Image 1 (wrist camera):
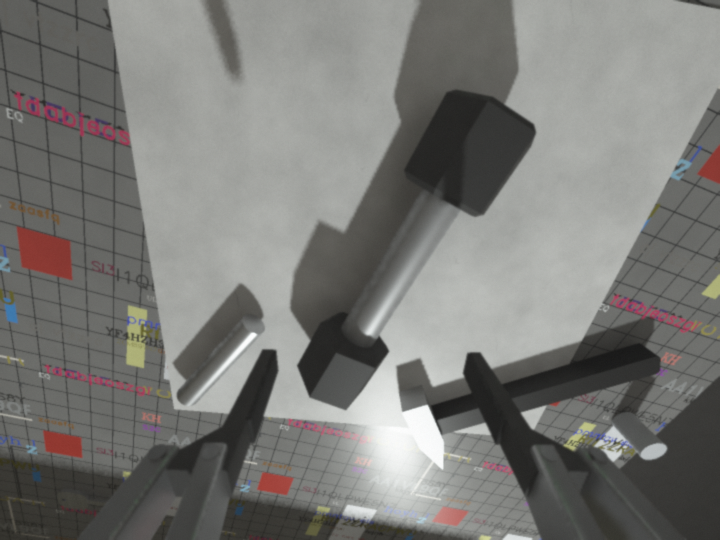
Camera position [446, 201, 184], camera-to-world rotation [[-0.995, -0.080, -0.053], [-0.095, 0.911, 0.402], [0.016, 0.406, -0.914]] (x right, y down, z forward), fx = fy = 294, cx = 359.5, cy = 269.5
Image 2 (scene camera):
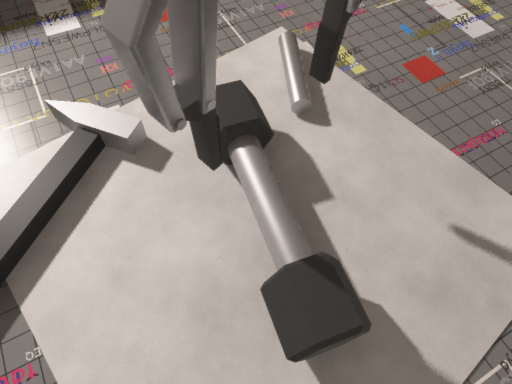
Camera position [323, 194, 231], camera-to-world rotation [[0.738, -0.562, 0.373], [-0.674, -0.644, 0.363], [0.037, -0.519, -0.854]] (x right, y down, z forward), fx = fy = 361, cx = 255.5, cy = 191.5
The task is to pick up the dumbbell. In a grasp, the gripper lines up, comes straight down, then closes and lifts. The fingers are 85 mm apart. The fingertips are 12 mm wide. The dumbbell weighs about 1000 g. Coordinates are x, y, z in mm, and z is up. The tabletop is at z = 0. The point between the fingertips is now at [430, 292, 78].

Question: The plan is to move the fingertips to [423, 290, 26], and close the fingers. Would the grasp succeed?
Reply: No

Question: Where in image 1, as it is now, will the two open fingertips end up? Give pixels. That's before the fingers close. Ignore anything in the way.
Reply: [311, 300] and [448, 303]

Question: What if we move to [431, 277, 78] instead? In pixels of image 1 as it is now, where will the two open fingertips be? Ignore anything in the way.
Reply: [277, 333] and [472, 336]

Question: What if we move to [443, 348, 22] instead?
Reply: [280, 367] and [401, 368]
